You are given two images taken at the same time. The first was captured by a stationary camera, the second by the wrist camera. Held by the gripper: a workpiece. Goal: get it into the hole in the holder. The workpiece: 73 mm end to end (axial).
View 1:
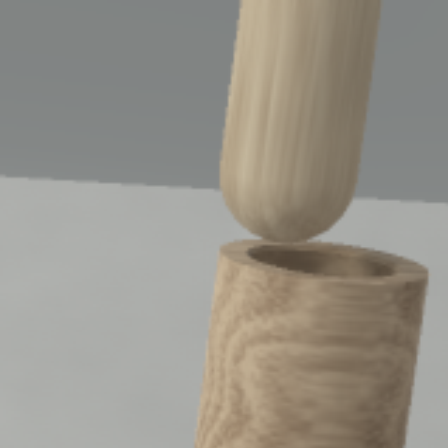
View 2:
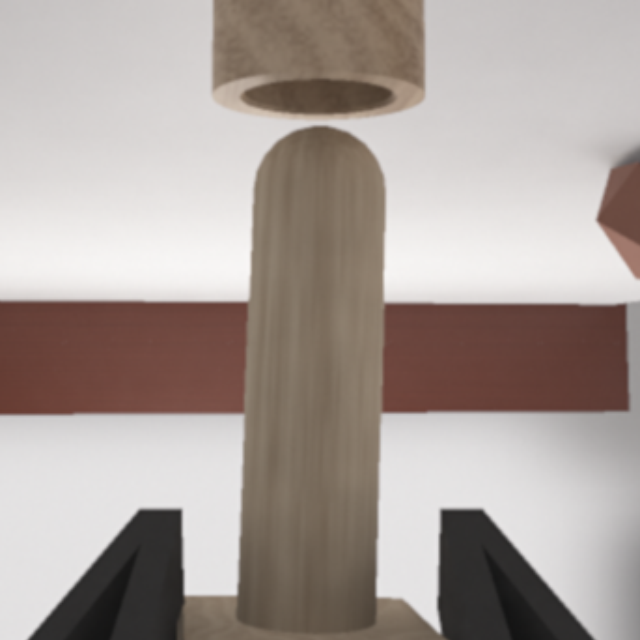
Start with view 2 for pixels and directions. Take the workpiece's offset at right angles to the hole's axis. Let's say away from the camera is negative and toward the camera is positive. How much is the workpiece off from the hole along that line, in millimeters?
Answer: -4.6 mm
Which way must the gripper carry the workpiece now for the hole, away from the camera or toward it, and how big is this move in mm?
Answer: Toward the camera, 4.6 mm.
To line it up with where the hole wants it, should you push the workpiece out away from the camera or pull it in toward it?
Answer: Pull in
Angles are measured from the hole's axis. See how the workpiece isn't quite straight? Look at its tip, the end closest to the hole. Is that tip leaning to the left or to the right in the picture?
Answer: Right
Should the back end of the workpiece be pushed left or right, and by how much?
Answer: Right, 2°
